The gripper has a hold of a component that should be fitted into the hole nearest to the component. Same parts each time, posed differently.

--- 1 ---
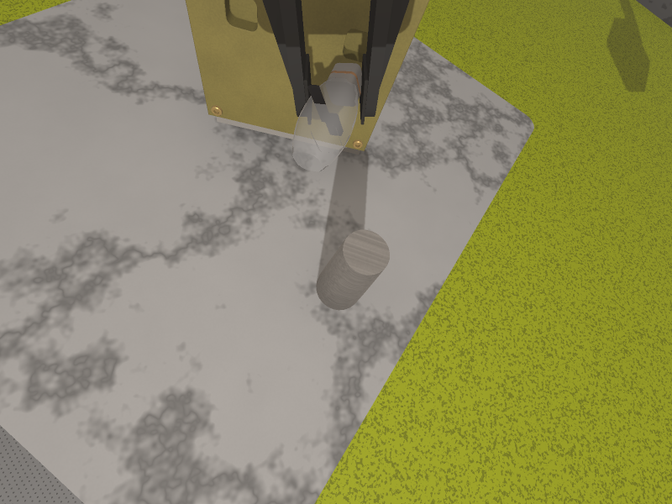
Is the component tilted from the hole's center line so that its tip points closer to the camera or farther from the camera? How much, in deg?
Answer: 8° closer
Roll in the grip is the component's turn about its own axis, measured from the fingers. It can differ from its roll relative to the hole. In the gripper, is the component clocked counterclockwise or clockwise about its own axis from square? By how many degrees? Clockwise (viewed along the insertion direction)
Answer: 16° counterclockwise
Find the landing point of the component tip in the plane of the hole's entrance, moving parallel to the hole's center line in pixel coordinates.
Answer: (353, 45)
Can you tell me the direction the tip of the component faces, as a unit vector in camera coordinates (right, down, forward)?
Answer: [0.37, -0.89, 0.27]

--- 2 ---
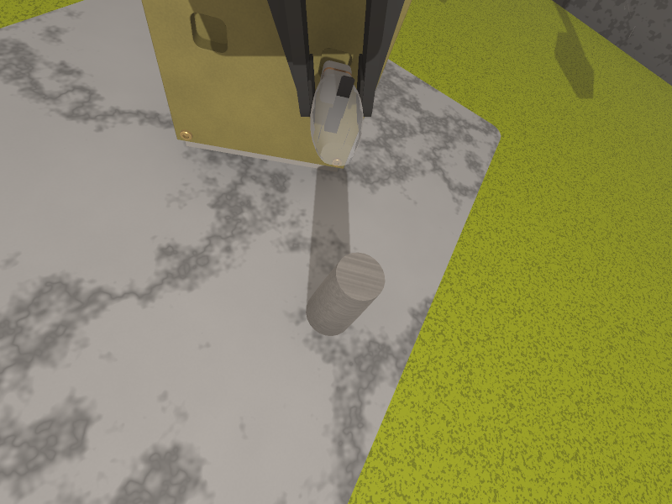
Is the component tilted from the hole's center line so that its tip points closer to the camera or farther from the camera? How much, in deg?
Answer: 0°
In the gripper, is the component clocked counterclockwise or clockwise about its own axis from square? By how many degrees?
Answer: 15° clockwise
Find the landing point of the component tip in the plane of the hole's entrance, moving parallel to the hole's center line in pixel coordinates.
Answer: (335, 65)
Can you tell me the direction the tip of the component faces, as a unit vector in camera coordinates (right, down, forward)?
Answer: [-0.02, -0.89, 0.45]

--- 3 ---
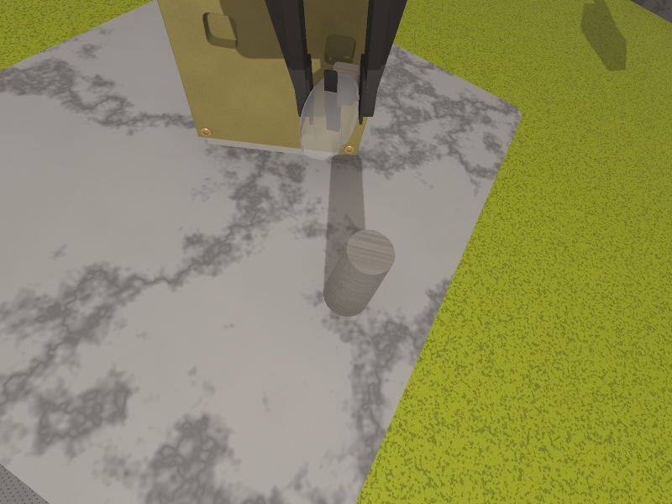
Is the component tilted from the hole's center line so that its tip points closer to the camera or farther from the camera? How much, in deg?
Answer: 3° farther
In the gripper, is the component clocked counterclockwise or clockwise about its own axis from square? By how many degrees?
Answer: 0°
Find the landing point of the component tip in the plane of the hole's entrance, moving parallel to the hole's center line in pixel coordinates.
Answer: (346, 53)
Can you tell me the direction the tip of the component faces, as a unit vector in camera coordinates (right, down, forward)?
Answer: [0.27, -0.84, 0.48]
